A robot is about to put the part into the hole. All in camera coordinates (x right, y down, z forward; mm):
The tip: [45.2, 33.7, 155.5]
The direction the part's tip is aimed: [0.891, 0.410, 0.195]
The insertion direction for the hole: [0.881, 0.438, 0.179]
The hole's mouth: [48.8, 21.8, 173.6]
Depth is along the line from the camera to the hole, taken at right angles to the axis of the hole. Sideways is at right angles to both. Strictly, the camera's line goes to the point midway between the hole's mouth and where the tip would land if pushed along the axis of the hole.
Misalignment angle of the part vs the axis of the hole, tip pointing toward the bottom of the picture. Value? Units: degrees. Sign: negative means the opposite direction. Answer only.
-2
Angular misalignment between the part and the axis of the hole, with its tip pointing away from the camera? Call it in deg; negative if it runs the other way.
1
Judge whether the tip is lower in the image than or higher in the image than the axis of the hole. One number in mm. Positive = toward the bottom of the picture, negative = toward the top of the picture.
12.8
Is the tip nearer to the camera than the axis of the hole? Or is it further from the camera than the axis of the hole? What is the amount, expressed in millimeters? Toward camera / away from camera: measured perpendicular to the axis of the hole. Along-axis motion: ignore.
17.8 mm nearer
